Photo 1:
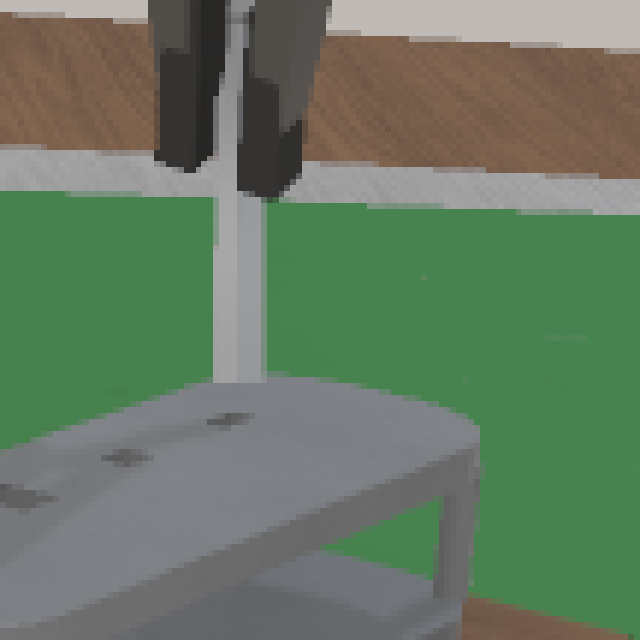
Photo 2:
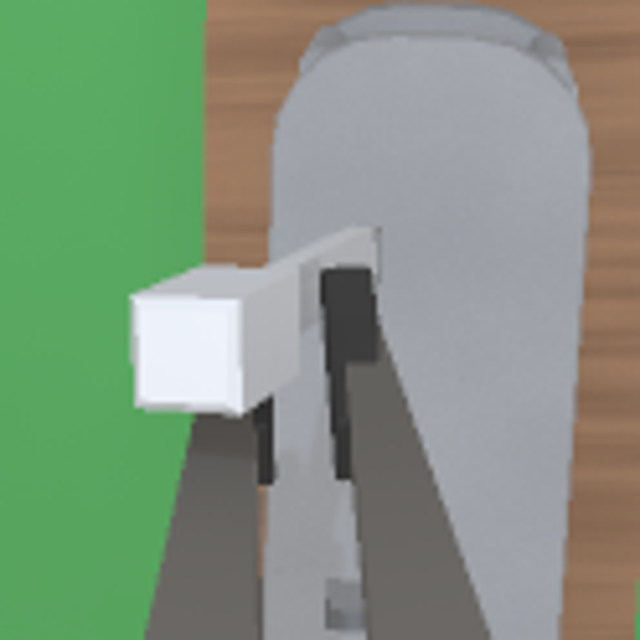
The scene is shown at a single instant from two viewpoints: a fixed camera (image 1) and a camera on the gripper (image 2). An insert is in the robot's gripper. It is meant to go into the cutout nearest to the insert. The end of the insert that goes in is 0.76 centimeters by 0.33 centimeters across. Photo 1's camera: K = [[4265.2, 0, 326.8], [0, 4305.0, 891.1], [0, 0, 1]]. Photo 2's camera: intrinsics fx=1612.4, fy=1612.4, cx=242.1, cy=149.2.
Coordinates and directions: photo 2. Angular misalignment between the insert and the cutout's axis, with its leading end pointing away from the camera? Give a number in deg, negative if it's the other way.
+7

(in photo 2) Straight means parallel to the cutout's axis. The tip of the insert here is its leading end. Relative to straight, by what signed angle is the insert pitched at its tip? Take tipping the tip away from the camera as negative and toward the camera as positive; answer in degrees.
-7°

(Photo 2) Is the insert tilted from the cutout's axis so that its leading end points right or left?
Right
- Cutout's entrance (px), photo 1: (230, 419)
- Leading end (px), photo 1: (238, 382)
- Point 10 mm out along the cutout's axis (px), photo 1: (236, 345)
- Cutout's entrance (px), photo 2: (366, 255)
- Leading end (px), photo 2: (363, 255)
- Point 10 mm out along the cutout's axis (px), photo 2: (360, 279)
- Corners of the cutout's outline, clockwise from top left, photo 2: (353, 226), (380, 227), (378, 284), (351, 282)
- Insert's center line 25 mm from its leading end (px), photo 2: (309, 285)
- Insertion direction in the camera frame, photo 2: [0.14, -0.24, 0.96]
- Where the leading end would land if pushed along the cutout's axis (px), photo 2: (365, 244)
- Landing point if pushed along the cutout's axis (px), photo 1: (235, 417)

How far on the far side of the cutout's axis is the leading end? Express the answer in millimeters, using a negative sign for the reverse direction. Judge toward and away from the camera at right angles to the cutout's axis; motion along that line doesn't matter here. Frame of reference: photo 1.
+1.4

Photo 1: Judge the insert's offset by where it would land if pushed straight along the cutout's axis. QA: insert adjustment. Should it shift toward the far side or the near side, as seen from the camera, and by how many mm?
Near side, 1.4 mm
